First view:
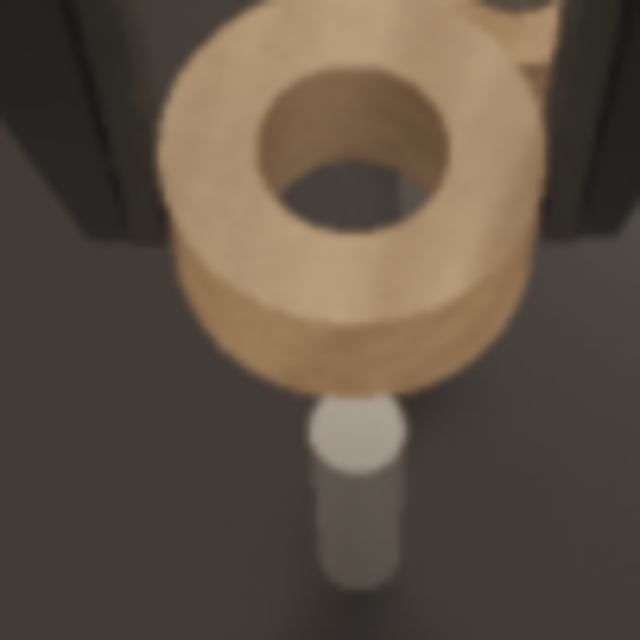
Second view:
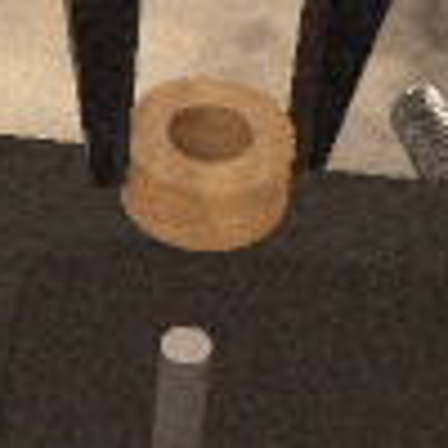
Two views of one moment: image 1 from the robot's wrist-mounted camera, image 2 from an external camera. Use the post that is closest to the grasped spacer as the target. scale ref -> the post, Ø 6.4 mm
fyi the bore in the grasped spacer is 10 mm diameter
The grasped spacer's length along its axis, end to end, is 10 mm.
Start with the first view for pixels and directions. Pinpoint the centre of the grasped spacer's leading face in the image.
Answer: (354, 237)
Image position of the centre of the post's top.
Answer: (357, 429)
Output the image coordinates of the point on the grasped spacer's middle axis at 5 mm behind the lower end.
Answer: (354, 194)
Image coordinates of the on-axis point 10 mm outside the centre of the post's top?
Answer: (356, 370)
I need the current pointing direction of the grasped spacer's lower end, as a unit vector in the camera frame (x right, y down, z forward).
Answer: [-0.04, 0.37, 0.93]
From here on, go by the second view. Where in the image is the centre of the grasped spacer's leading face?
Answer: (203, 193)
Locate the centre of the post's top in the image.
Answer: (186, 344)
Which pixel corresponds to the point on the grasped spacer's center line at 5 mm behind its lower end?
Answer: (206, 163)
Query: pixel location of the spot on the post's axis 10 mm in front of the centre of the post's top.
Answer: (192, 290)
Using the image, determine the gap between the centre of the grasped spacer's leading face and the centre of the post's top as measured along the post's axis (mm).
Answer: 27.2 mm
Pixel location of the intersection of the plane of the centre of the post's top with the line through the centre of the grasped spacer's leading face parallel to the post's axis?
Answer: (187, 347)
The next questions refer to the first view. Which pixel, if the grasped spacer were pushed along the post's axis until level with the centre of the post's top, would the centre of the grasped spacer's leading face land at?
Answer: (357, 422)
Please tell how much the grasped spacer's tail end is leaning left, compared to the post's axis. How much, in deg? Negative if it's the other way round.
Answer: 0
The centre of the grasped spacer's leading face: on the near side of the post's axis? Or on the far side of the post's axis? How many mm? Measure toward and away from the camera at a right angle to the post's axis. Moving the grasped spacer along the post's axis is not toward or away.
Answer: far side, 0.5 mm
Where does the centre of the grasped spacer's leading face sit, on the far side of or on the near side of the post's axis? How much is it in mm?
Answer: far side, 0.5 mm
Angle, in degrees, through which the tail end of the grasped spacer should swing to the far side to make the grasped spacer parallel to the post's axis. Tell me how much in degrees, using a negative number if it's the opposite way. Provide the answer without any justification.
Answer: 0
